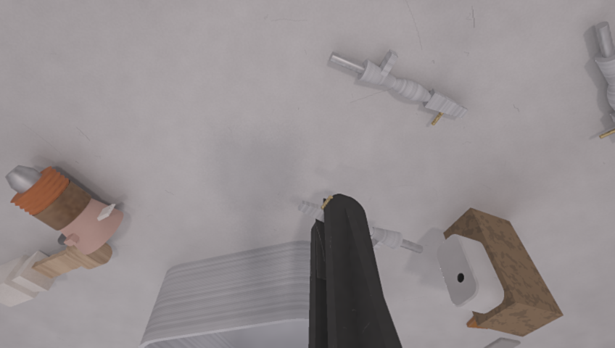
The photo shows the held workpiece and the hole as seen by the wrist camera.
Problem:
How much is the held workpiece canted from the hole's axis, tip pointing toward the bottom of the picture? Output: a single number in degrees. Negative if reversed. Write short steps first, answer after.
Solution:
Tip at (420, 249)
50 mm back along its center line: (319, 212)
If it were straight, that would be at (314, 218)
The difference has a component of 6.8 px toward the top of the picture
At about 2.55 px/mm, that's 6.8 / 2.55 = 2.7 mm
Its rear end leans asin(2.7 / 50) = 3° that way, so its tip points toward the bottom of the picture
So: 3
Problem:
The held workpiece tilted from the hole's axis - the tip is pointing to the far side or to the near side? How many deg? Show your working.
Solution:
If it were straight, the held workpiece would be seen about 55° from end-on
It's seen about 52° from end-on
Its rear end leans 55 - 52 = 3° to the near side, so its tip points to the far side
So: far side, 3°
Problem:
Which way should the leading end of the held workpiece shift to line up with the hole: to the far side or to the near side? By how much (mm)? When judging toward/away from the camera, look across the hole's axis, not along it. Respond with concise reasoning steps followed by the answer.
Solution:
Tip at (420, 249), hole at (460, 277)
Gap along the axis ≈ 19.8 mm
Pushed straight in, it lands at (457, 260)
Its miss has a component of 6.8 px to the far side
Scale that way ≈ 1.66 px/mm
Offset = 6.8 / 1.66 = 4.1 mm
So: near side, 4.1 mm
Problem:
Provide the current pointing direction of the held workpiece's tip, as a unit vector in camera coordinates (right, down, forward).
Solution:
[0.89, 0.36, 0.29]
